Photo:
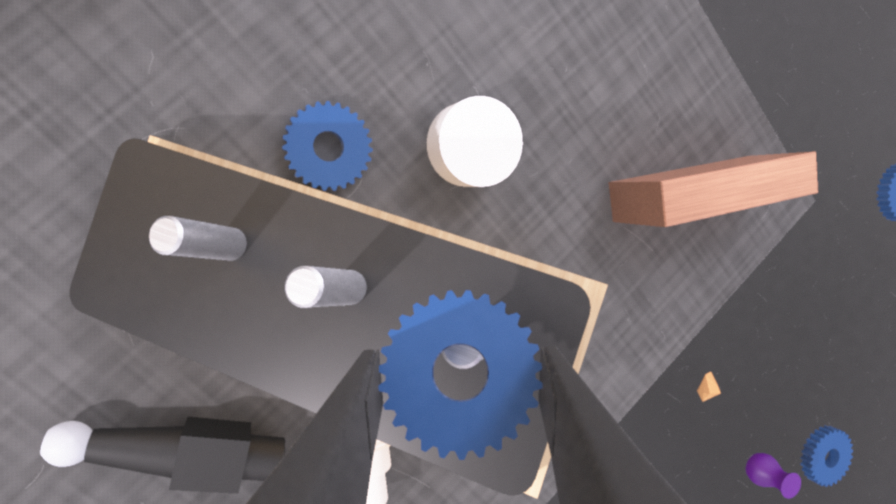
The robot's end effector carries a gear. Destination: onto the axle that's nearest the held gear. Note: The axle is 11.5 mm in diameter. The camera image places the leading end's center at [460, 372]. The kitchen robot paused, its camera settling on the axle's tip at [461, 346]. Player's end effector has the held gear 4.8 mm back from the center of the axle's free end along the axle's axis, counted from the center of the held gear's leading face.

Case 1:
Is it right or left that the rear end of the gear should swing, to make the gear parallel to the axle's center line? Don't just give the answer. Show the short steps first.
Leading end at [460, 372]
10 mm back along its center line: [460, 372]
If it were straight, that would be at [451, 378]
The difference has a component of 8.6 px right
At about 4.27 px/mm, that's 8.6 / 4.27 = 2.0 mm
Its rear end leans asin(2.0 / 10) = 12° that way, so its leading end points left
=> left

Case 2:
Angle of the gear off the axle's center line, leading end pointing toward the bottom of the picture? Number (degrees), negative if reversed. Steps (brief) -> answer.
Leading end at [460, 372]
10 mm back along its center line: [460, 372]
If it were straight, that would be at [451, 378]
The difference has a component of 6.1 px toward the top of the picture
At about 4.44 px/mm, that's 6.1 / 4.44 = 1.4 mm
Its rear end leans asin(1.4 / 10) = 8° that way, so its leading end points toward the bottom of the picture
=> 8

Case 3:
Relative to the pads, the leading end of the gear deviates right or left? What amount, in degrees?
0°

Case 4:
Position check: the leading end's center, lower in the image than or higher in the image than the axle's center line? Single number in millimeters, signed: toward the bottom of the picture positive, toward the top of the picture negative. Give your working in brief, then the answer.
Leading end at [460, 372], axle at [461, 346]
Gap along the axis ≈ 4.8 mm
Pushed straight on, it lands at [464, 369]
Its miss has a component of 23.1 px toward the bottom of the picture
Scale that way ≈ 3.97 px/mm
Offset = 23.1 / 3.97 = 5.8 mm
=> 5.8

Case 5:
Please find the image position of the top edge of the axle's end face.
[461, 327]

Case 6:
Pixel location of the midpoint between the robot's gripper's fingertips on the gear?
[460, 375]

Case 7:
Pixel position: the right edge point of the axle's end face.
[480, 346]

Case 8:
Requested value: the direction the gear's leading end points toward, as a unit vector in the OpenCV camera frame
[0.01, 0.22, 0.98]

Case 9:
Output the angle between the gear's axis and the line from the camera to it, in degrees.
0
